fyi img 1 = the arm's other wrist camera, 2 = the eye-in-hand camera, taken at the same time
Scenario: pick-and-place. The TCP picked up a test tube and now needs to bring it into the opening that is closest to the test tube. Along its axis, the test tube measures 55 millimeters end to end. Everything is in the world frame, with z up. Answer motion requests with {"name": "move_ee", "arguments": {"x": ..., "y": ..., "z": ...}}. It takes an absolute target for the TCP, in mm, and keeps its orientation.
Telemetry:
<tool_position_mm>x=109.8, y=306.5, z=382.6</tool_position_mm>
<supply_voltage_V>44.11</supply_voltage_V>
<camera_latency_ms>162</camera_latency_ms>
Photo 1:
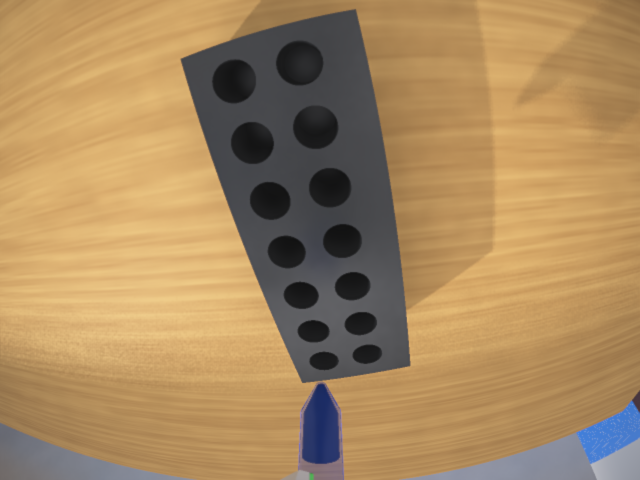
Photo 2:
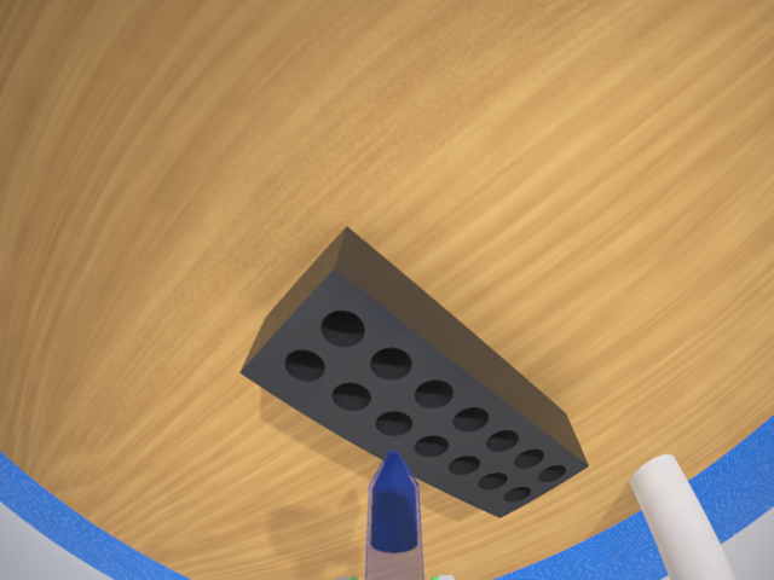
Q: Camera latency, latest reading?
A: 162 ms

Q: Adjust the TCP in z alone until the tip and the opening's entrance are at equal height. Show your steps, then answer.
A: Now at x=109.8, y=306.5, z=382.6
Move by x=0.0, y=0.0, z=-34.7
x: 109.8 + 0.0 = 109.8
y: 306.5 + 0.0 = 306.5
z: 382.6 - 34.7 = 347.9
=> {"name": "move_ee", "arguments": {"x": 109.8, "y": 306.5, "z": 347.9}}
